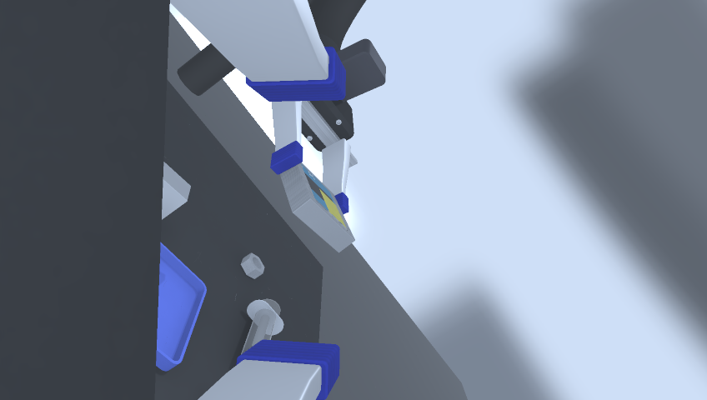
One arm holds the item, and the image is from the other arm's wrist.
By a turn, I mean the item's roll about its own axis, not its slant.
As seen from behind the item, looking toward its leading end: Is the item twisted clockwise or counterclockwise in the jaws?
clockwise
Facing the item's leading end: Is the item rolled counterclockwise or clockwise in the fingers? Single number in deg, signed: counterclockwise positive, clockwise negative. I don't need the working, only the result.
2
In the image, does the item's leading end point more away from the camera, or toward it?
toward
